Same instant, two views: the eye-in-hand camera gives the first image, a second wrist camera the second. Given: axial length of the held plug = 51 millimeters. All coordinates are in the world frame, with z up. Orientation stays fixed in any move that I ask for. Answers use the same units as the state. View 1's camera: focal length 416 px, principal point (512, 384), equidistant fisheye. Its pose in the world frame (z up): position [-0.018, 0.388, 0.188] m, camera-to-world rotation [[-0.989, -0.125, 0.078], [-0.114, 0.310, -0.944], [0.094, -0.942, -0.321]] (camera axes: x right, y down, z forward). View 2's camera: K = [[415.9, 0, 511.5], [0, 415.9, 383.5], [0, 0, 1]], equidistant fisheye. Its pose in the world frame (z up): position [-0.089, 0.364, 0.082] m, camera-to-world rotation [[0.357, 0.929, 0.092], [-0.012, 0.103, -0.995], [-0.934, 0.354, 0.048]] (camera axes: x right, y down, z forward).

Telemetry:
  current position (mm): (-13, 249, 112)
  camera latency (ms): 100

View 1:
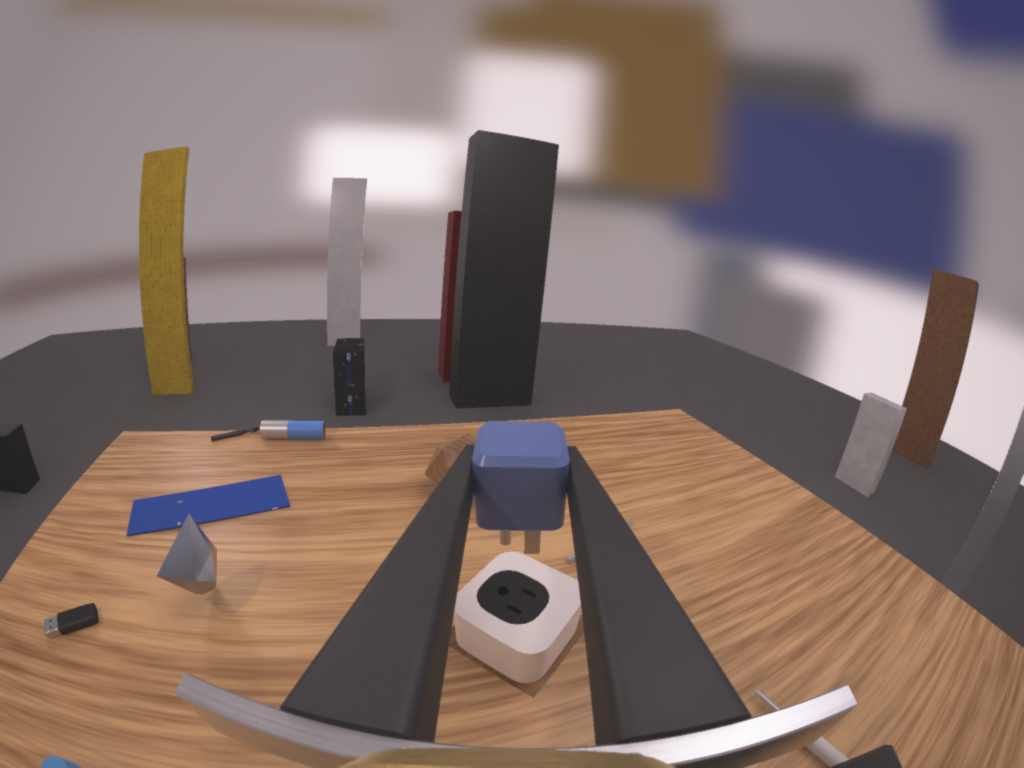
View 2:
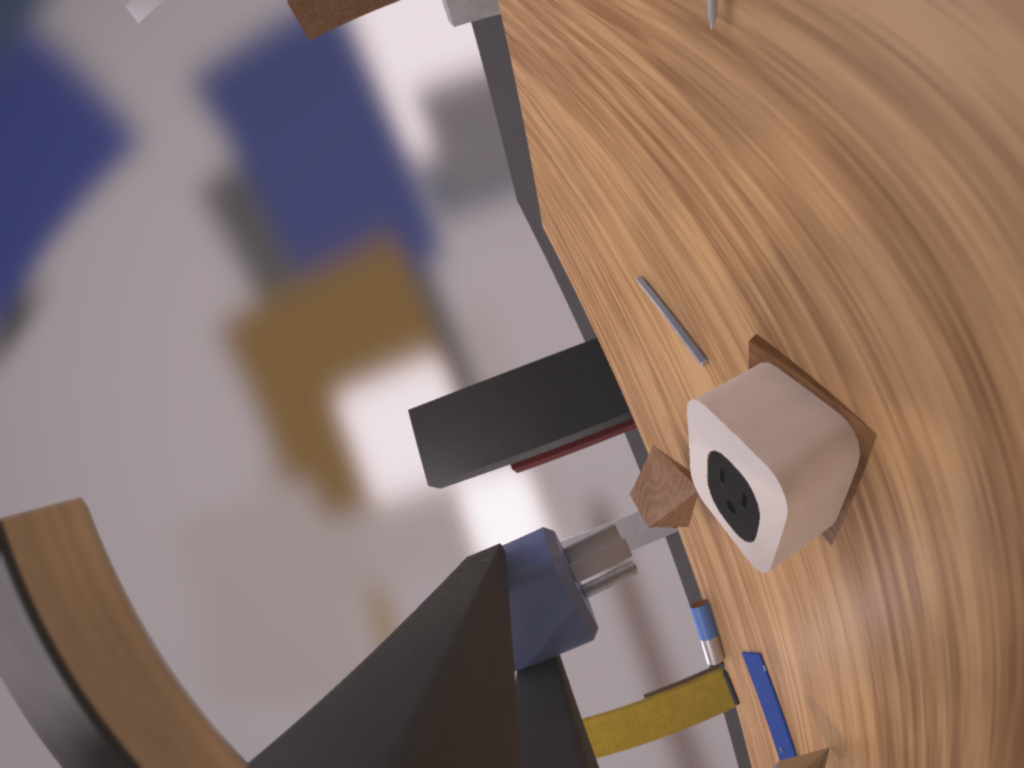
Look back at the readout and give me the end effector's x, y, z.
(-13, 249, 112)
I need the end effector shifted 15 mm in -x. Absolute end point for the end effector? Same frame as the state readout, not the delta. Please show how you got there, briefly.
Now at (-13, 249, 112)
Move by (-15, 0, 0)
x: -13 - 15 = -28
y: 249 + 0 = 249
z: 112 + 0 = 112
Answer: (-28, 249, 112)
